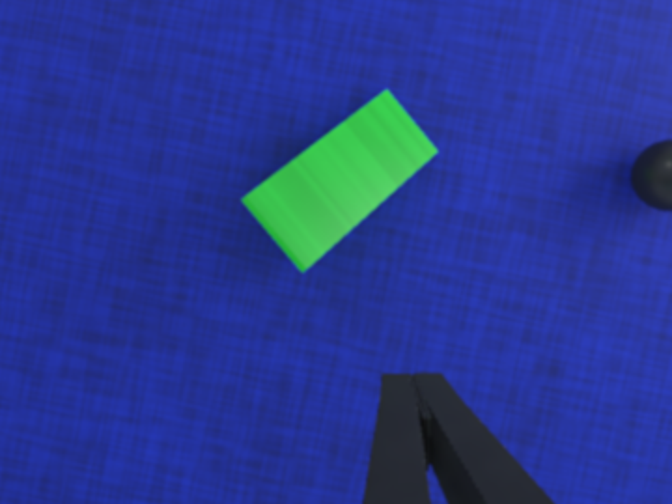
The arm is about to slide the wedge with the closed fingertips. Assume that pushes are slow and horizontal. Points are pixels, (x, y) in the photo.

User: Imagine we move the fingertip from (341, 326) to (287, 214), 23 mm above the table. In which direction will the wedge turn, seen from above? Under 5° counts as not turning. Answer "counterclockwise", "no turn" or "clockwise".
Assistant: clockwise
